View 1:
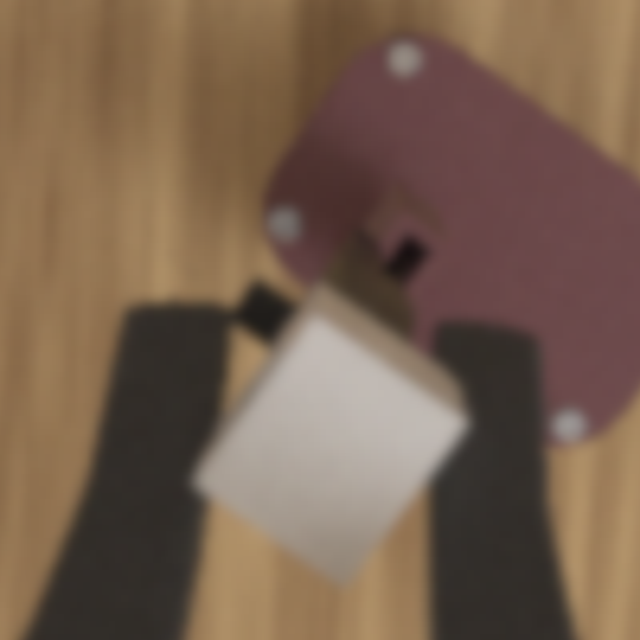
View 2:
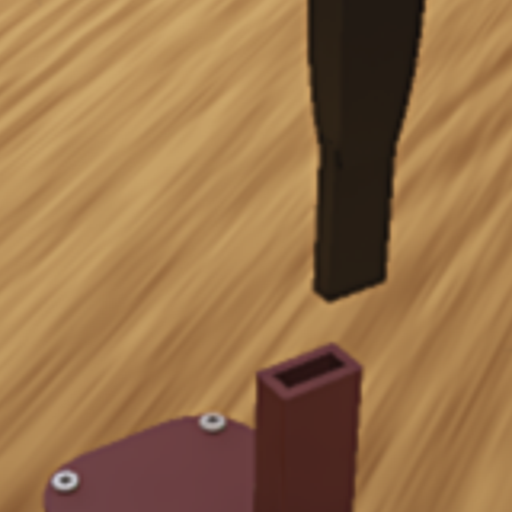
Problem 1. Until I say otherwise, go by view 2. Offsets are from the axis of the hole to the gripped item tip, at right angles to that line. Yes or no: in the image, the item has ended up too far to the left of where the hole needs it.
No
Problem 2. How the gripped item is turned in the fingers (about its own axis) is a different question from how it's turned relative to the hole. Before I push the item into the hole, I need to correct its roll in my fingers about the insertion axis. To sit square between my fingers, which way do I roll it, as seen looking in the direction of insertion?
Counterclockwise
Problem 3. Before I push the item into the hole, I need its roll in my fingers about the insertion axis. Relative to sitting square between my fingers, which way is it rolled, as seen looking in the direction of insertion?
Clockwise
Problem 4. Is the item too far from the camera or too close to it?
Too close to the camera, by 4 mm.
